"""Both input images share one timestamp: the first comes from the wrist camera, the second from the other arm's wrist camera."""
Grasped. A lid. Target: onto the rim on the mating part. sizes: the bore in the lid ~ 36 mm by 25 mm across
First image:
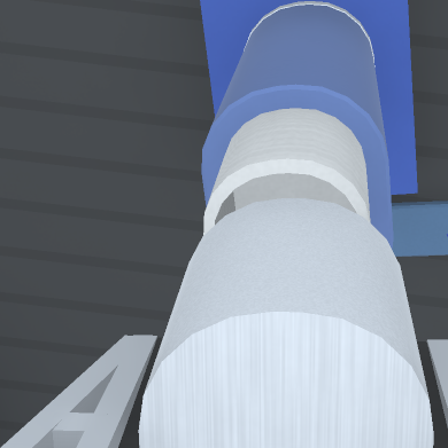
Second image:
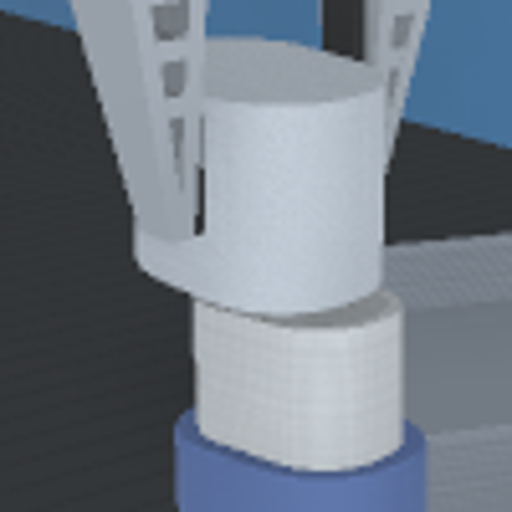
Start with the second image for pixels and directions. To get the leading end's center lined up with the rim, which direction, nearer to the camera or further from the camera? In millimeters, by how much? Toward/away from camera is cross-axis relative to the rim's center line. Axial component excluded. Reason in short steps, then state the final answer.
The second image: leading end at x=258, y=268, rim at x=296, y=297
The first image: leading end at x=293, y=335, rim at x=291, y=272
Let g be the gap along the axis, d the offset away from the second image's camera, and s the offset to the right in the second image
s ≈ -5.7 mm
In the second image it looks 4.7 mm out along the axis: 0.95 g + 0.31 d = 4.7
In the first image it looks 1.3 mm across the axis (right is positive): -0.57 d - 0.82 s = 1.3
Solving: g = 3.0 mm, d = 5.9 mm
=> Nearer, 5.9 mm
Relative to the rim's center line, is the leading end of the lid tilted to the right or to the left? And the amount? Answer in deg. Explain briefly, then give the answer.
Leading end at x=258, y=268
30 mm back along its center line: x=257, y=80
If it were straight, that would be at x=253, y=77
The difference has a component of 4.6 px to the right
At about 6.69 px/mm, that's 4.6 / 6.69 = 0.7 mm
Its back end leans asin(0.7 / 30) = 1° that way, so its leading end points to the left
=> Left, 1 degree
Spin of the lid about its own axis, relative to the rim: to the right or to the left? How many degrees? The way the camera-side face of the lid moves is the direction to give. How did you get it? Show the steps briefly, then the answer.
Across its leading end, its midline runs from x=182, y=291 to x=329, y=246
Matched to the rim, that would run from x=188, y=293 to x=323, y=244
So it's rolled about 6° to the left
=> Left, 6 degrees
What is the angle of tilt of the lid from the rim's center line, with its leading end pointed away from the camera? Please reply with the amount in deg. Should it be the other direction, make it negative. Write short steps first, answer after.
If it were straight, the lid would be seen about 73° from end-on
It's seen about 69° from end-on
Its back end leans 73 - 69 = 4° nearer to the camera, so its leading end points further from the camera
=> 4
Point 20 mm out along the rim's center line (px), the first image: x=282, y=356
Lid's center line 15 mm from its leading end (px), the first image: x=290, y=398
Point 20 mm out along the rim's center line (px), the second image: x=293, y=170
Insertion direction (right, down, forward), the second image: [0.01, 0.96, 0.29]
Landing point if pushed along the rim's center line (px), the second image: x=259, y=286
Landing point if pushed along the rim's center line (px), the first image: x=295, y=323
